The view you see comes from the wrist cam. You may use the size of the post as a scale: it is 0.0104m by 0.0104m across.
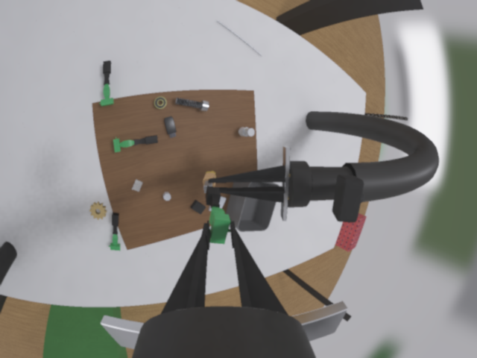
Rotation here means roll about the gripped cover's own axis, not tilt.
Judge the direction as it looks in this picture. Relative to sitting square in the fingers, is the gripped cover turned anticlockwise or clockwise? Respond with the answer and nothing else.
clockwise
